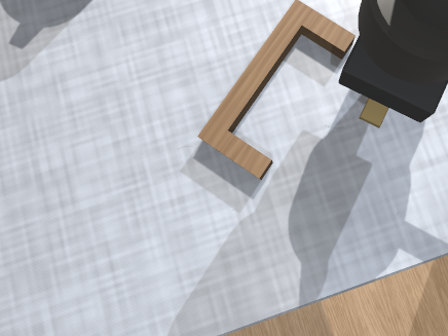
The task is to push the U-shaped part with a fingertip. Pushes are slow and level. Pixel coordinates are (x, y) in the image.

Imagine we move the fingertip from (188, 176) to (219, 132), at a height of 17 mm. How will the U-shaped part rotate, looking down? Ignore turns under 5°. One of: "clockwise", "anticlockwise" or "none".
none
